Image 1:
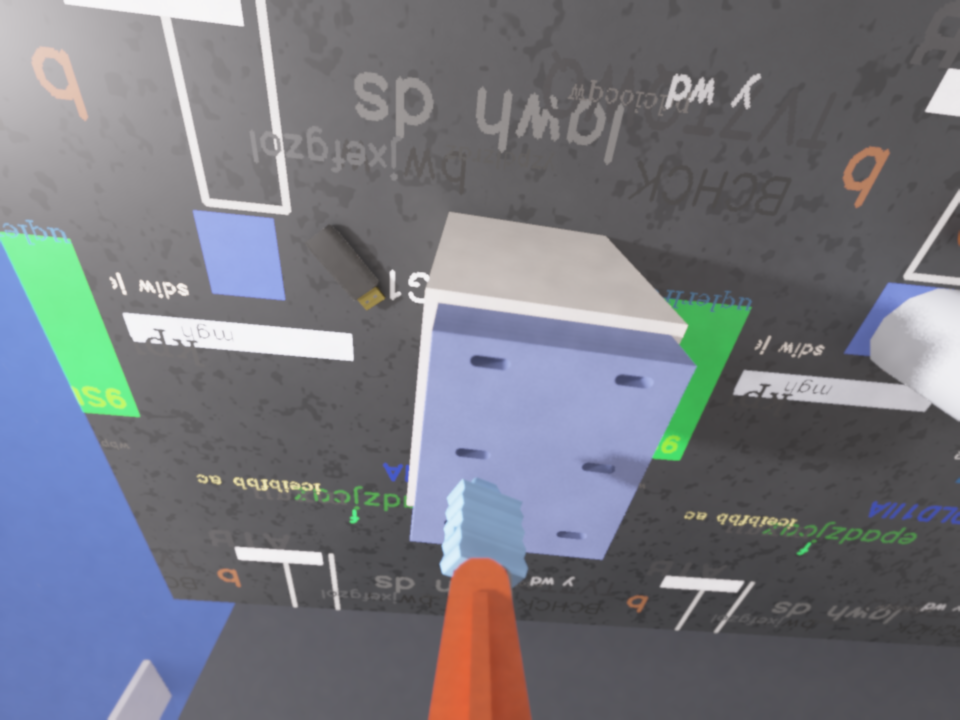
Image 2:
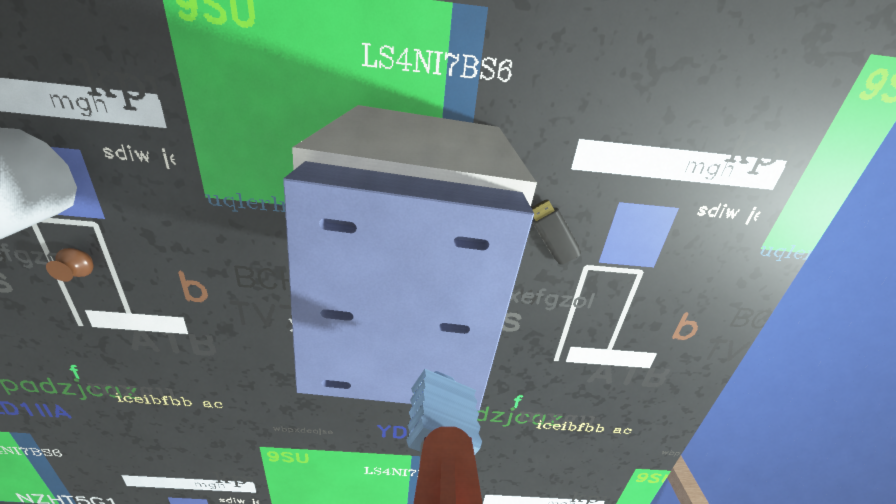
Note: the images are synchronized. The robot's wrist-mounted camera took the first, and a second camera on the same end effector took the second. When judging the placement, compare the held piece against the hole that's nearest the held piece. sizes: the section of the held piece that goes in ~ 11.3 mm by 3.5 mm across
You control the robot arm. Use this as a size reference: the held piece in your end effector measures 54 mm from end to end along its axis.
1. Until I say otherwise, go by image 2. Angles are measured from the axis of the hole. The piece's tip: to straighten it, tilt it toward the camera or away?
Toward, by 4°.

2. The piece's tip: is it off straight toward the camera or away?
Away, by 4°.

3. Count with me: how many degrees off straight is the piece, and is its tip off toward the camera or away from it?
4 degrees, away from the camera.

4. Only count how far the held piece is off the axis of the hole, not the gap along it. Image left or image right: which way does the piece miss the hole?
Image left

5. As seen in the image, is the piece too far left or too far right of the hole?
Too far left

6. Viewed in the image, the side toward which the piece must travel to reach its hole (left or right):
Right

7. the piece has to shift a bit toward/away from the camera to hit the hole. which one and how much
toward, 6 mm

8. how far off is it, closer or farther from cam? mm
farther, 6 mm

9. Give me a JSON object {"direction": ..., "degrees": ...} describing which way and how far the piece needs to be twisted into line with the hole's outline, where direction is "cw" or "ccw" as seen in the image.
{"direction": "ccw", "degrees": 21}

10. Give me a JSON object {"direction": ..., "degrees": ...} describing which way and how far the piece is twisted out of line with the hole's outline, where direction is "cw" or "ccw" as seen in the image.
{"direction": "cw", "degrees": 21}

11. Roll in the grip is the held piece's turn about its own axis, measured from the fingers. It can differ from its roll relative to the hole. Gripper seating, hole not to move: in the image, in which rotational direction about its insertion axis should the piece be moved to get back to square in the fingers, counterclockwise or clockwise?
Counterclockwise

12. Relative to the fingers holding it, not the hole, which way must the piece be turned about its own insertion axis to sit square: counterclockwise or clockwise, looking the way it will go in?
Counterclockwise

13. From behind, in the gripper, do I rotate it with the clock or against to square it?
against
